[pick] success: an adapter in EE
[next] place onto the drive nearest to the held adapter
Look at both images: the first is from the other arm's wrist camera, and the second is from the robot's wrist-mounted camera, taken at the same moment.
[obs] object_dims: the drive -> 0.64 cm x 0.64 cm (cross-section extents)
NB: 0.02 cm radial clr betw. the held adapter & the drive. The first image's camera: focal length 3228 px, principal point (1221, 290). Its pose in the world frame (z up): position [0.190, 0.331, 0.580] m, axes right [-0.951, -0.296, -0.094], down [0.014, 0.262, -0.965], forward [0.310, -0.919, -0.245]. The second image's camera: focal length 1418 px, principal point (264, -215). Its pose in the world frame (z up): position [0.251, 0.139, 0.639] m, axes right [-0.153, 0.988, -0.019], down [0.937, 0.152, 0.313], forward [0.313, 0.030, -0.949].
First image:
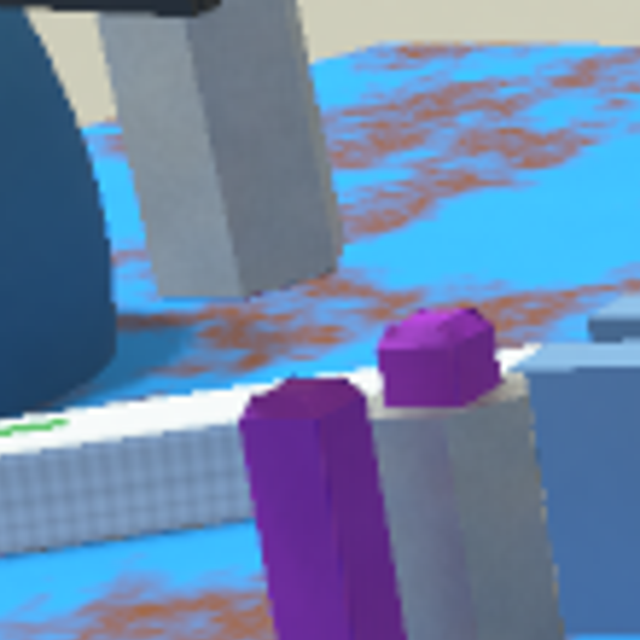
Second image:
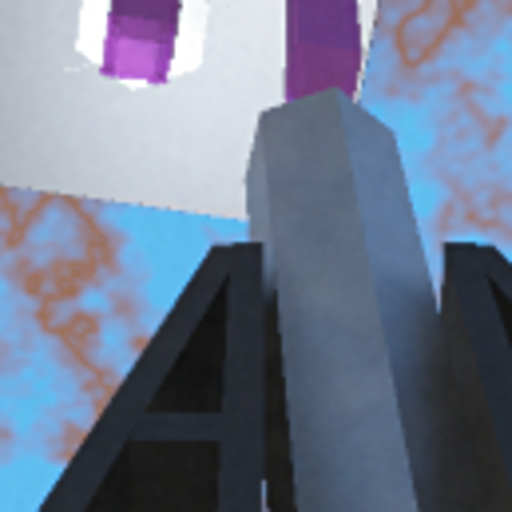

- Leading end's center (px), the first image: (254, 272)
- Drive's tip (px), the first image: (298, 385)
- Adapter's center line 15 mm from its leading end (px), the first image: (208, 54)
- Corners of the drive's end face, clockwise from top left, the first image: (243, 396), (287, 374), (353, 374), (310, 396)
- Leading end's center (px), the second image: (318, 153)
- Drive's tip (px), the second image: (323, 85)
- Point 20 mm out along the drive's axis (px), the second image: (329, 219)
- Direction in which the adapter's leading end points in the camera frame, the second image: [-0.05, -0.32, 0.95]
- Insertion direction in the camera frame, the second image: [0.02, -0.31, 0.95]
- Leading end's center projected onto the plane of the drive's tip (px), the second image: (317, 104)
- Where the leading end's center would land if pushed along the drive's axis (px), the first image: (274, 384)
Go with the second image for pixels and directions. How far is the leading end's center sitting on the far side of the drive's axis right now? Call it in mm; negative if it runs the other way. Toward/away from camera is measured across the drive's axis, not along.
2.0
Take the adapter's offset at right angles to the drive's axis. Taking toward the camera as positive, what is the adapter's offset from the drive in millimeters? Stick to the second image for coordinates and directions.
-2.0 mm
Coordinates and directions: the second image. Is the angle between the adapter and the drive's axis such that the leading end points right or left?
Left
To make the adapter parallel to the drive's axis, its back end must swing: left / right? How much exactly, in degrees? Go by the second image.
Left, 4.1 degrees
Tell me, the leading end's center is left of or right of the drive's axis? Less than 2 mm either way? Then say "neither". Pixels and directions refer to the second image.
neither
